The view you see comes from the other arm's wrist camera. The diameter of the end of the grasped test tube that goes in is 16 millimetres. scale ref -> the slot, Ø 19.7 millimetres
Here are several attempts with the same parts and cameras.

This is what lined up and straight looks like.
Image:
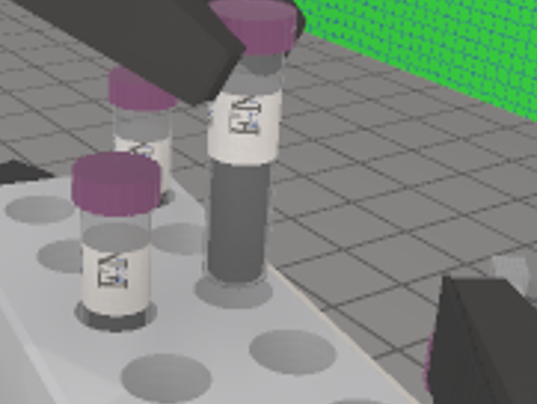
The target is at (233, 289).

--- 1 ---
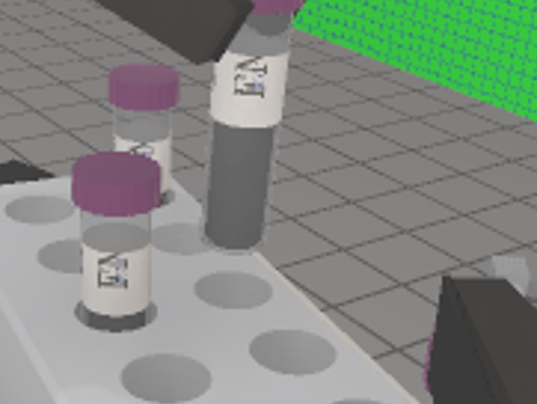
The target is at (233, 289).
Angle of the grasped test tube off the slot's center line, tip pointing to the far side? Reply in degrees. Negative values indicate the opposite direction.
2
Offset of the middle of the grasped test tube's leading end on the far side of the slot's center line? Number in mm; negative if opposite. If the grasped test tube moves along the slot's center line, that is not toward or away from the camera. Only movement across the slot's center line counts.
-1.6
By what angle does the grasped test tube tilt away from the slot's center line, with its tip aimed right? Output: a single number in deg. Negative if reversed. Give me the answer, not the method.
-2
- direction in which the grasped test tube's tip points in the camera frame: [-0.07, 0.86, 0.51]

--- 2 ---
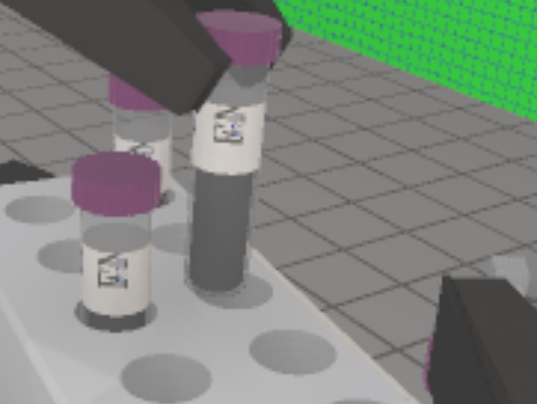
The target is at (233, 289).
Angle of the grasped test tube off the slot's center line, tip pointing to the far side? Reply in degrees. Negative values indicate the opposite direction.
-2
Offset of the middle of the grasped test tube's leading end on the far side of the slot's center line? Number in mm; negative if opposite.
1.8
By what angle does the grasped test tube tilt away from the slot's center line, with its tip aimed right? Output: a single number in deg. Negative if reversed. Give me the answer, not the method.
-2
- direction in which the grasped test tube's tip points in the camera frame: [-0.07, 0.88, 0.46]

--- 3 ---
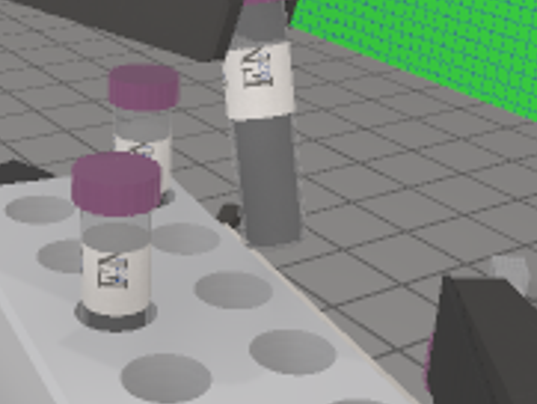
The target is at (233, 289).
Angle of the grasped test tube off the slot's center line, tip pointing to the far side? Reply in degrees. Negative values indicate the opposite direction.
-11
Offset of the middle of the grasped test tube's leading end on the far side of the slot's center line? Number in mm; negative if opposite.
6.6
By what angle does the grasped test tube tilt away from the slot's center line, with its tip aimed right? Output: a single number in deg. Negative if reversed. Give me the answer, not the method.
10
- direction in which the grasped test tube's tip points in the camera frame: [0.12, 0.95, 0.30]

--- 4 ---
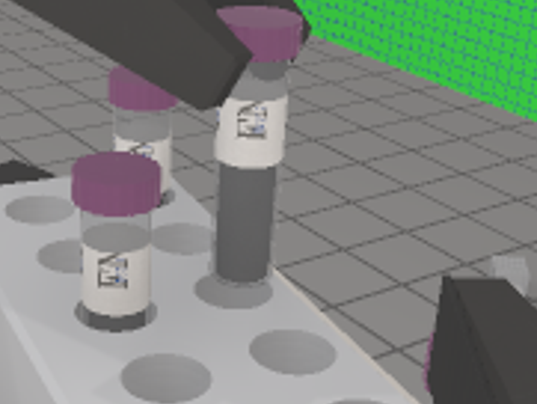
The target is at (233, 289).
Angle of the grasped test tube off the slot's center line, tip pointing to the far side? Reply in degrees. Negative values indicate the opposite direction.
0
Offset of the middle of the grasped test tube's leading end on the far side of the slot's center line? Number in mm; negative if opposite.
7.1
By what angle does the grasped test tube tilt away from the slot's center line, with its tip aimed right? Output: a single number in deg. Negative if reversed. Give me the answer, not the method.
0
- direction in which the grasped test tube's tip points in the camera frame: [-0.04, 0.87, 0.49]

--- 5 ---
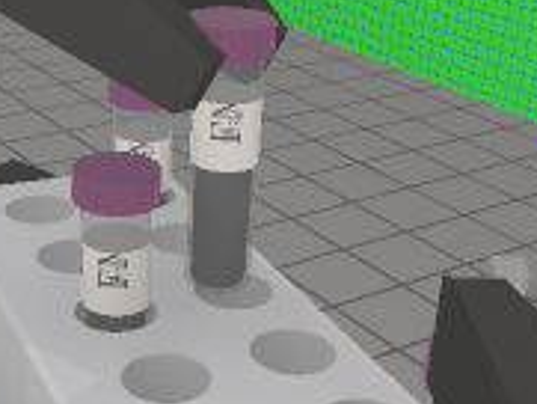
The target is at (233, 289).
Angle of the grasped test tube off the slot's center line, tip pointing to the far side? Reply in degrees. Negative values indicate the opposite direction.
0
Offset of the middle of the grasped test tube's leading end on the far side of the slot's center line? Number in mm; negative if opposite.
2.5
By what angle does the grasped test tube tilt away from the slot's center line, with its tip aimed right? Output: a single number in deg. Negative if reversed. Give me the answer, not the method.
0
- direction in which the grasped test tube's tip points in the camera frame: [-0.04, 0.87, 0.49]

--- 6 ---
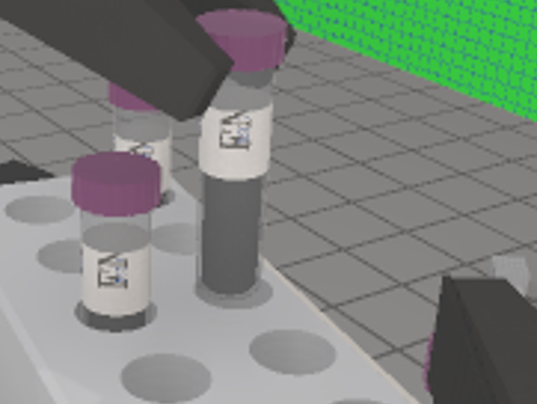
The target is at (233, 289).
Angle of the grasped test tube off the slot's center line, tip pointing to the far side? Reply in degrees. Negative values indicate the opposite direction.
2
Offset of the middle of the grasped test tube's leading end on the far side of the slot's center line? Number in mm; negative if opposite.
-1.6
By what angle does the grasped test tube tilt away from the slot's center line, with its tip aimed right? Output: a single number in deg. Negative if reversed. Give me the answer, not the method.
1
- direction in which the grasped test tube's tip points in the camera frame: [-0.02, 0.85, 0.52]
